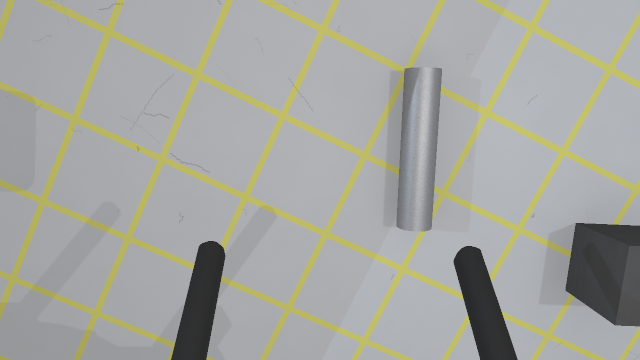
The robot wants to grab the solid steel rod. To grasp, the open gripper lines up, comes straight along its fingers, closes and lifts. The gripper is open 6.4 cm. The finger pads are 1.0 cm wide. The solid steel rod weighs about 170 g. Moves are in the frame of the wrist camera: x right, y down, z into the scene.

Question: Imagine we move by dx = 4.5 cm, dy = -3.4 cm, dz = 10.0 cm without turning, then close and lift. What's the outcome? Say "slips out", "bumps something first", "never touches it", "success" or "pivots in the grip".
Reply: success

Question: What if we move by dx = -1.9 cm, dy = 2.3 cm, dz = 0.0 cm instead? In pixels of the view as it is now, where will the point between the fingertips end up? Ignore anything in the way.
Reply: (273, 332)

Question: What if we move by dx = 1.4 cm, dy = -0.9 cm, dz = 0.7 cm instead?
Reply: (385, 215)
